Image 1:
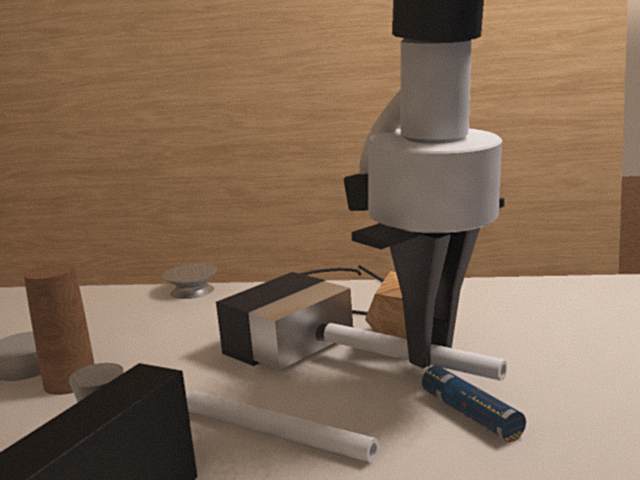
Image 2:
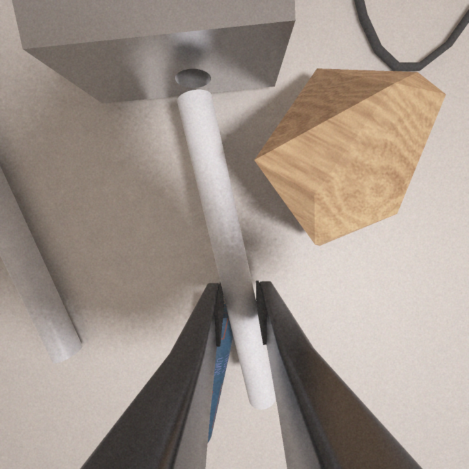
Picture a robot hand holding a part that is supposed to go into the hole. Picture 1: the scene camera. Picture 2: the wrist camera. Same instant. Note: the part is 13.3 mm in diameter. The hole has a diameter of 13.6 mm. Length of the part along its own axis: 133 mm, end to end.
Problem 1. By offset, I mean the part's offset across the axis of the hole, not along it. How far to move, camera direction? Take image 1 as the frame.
1.1 mm away from the camera.
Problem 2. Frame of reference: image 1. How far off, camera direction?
1.1 mm too close to the camera.
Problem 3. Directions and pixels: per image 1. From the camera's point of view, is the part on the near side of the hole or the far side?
The near side.
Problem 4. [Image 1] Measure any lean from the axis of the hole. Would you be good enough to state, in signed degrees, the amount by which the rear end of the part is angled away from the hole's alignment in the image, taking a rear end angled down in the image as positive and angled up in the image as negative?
-4.2°
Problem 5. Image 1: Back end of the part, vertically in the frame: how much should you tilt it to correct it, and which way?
4.2°, down
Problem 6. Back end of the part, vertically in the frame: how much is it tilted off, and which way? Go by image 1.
4.2°, up
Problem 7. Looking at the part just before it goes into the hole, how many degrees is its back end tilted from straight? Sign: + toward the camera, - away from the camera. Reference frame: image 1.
-6.0°
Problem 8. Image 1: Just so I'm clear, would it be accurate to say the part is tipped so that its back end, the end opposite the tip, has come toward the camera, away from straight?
No
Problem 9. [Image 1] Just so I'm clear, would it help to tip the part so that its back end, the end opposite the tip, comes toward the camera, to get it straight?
Yes
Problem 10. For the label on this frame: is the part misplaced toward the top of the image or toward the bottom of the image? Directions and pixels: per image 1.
Top
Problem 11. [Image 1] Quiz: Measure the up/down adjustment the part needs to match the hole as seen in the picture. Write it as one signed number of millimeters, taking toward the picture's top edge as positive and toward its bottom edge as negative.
-1.8 mm
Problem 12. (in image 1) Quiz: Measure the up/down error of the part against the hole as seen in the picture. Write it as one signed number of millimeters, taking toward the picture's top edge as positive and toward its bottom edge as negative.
+1.8 mm
